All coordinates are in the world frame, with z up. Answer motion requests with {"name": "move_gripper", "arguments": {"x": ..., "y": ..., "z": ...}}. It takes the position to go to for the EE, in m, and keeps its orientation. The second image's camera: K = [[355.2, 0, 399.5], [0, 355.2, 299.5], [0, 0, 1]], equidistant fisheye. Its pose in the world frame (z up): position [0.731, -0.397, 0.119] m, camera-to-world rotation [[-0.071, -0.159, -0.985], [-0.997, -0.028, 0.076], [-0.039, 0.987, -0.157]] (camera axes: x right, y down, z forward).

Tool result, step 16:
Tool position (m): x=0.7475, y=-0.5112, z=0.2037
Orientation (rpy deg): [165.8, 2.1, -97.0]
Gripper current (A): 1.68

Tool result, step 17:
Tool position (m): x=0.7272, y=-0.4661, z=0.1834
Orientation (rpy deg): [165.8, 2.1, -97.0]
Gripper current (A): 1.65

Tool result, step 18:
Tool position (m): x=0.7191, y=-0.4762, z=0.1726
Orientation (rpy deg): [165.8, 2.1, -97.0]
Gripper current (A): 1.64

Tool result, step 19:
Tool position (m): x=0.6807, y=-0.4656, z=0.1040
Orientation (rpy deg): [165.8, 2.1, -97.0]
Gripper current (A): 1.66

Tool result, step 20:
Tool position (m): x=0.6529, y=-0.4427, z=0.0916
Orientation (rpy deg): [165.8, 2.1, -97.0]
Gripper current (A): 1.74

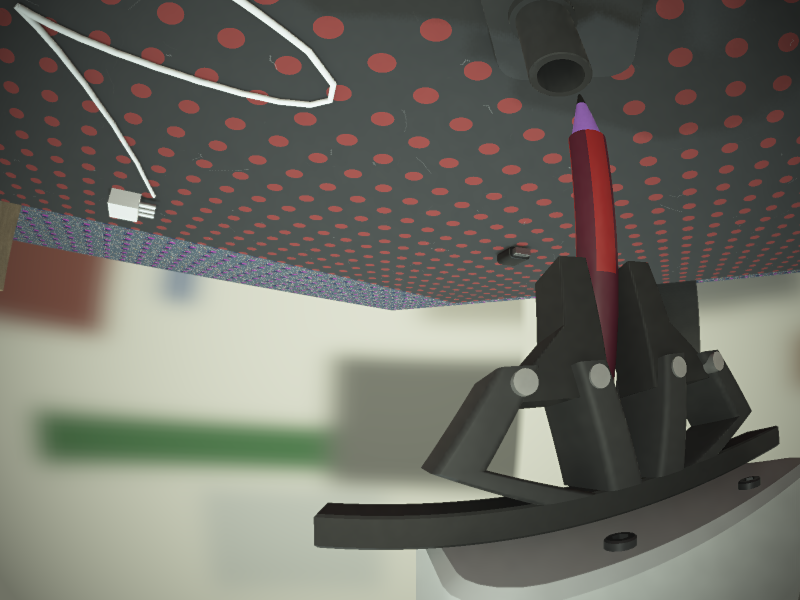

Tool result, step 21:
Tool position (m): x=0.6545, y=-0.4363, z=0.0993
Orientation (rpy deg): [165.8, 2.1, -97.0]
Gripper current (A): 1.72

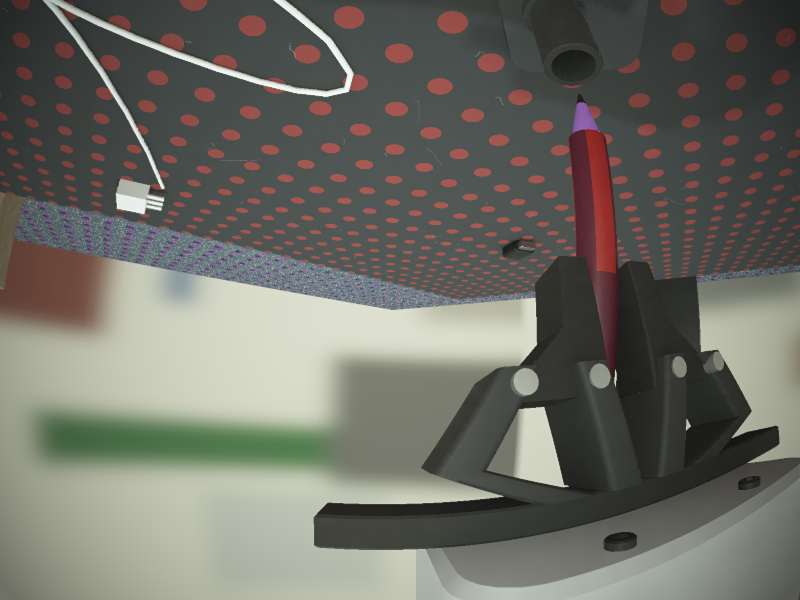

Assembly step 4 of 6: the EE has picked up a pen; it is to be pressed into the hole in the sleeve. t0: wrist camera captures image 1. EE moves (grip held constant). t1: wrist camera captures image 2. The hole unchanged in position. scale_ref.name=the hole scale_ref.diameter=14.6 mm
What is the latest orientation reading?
[165.8, 2.1, -97.0]
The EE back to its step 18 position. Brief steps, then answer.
Now at x=0.6545, y=-0.4363, z=0.0993
Move by x=0.0646, y=-0.0399, z=0.0733
x: 0.6545 + 0.0646 = 0.7191
y: -0.4363 - 0.0399 = -0.4762
z: 0.0993 + 0.0733 = 0.1726
Final answer: {"name": "move_gripper", "arguments": {"x": 0.7191, "y": -0.4762, "z": 0.1726}}
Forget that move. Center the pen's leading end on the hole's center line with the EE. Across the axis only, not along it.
{"name": "move_gripper", "arguments": {"x": 0.6551, "y": -0.4370, "z": 0.0993}}
